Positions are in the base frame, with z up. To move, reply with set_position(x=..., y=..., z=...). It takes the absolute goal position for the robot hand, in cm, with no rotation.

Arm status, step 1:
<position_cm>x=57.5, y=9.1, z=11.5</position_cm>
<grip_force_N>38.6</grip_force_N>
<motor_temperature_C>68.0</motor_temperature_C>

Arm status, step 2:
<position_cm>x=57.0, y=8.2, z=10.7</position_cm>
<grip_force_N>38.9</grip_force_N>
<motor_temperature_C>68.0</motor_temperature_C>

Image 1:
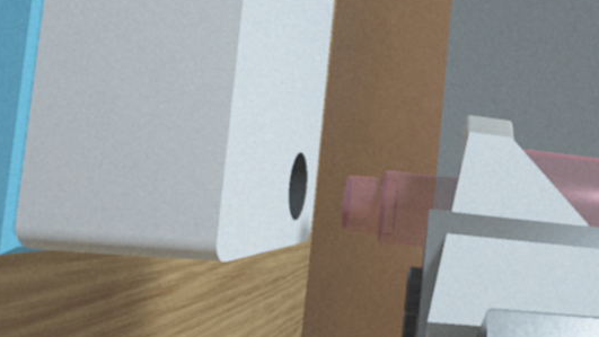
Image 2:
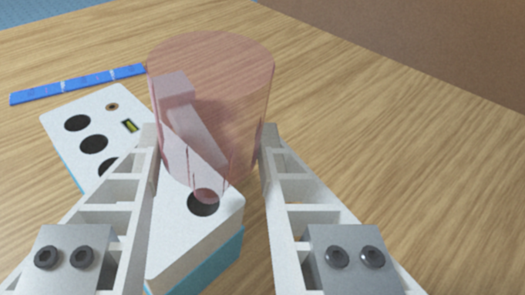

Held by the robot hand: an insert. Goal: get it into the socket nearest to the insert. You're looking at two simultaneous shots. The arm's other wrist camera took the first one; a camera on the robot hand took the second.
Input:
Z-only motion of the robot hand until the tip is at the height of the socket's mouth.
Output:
set_position(x=57.0, y=8.2, z=9.6)
